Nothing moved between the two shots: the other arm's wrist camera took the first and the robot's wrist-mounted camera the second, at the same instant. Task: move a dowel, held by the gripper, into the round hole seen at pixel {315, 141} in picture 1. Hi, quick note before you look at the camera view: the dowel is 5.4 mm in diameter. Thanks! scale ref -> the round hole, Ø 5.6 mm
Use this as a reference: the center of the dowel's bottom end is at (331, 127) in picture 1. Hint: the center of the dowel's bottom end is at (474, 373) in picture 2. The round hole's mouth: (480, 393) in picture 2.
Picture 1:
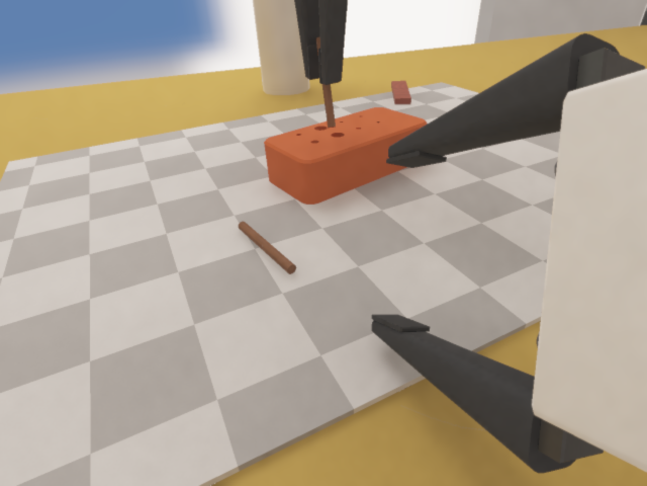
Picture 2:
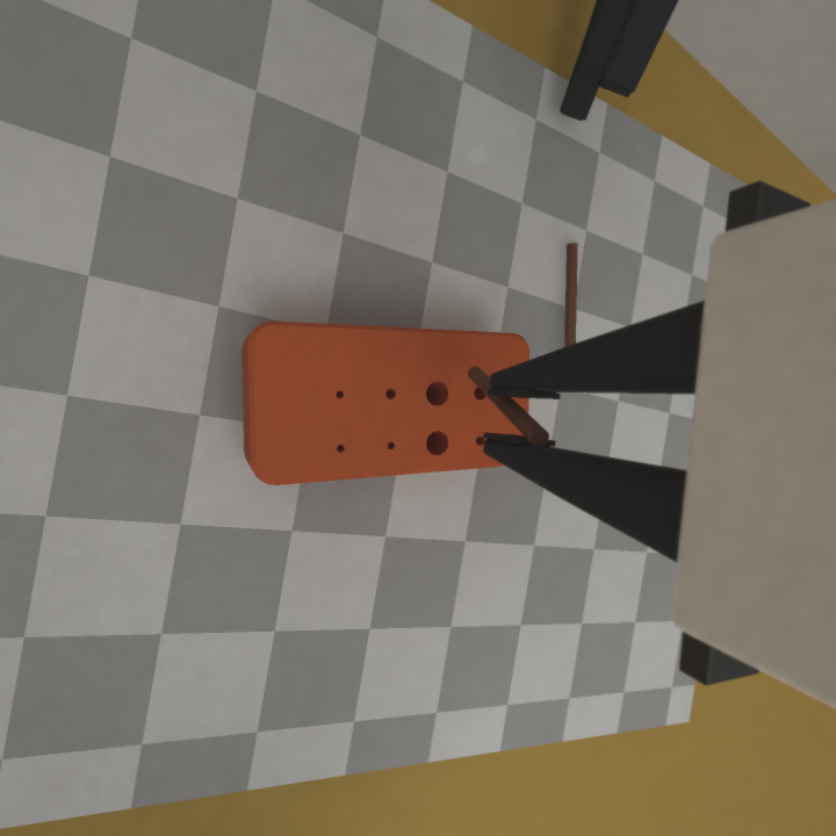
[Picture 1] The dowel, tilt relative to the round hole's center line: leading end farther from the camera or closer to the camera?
Closer
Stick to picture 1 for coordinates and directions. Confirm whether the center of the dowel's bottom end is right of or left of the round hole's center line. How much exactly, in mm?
Right, 11.4 mm
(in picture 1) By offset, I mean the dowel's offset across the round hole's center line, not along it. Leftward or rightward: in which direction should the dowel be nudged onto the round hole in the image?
Leftward
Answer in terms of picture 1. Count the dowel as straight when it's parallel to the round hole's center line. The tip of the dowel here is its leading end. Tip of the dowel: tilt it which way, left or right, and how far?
5° to the left
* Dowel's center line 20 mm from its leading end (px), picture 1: (327, 94)
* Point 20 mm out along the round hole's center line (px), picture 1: (313, 111)
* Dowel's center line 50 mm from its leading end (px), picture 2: (534, 432)
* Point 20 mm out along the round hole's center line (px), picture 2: (509, 393)
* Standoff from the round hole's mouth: 9.7 mm
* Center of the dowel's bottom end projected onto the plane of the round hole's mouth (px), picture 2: (461, 373)
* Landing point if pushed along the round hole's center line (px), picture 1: (332, 141)
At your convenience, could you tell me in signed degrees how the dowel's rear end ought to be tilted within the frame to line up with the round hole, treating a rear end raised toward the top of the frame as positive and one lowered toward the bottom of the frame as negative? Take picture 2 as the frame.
+21°
